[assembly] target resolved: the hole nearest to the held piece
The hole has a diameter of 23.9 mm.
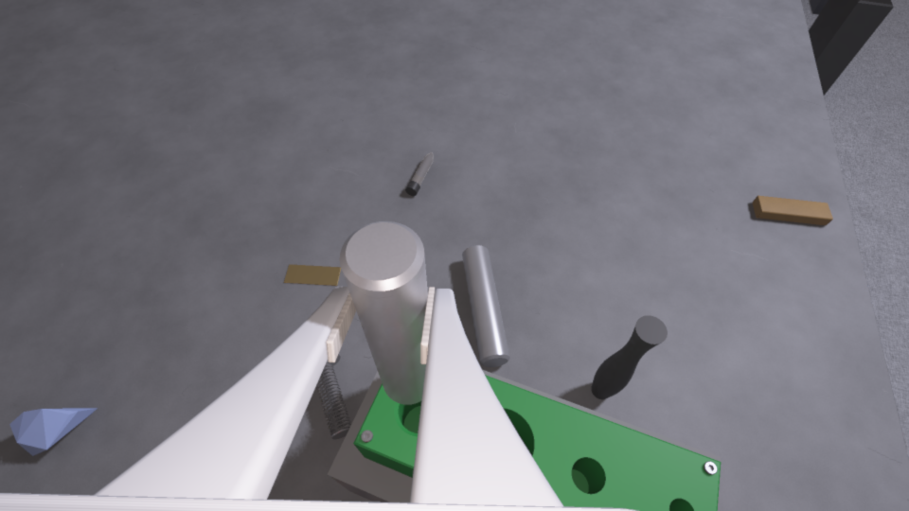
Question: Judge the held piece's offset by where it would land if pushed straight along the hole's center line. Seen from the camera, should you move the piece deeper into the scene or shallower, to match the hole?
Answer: Shallower

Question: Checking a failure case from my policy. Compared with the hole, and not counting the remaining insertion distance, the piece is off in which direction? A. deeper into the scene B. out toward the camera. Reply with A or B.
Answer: A

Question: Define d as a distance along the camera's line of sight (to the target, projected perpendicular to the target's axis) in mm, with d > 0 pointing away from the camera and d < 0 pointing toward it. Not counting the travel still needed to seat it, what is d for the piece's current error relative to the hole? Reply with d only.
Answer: 2.1

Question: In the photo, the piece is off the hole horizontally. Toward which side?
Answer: The left side

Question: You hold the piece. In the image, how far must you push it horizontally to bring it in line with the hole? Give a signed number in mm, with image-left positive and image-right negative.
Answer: -2.5 mm

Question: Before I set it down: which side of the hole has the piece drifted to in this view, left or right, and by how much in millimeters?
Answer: Left, 2.5 millimeters
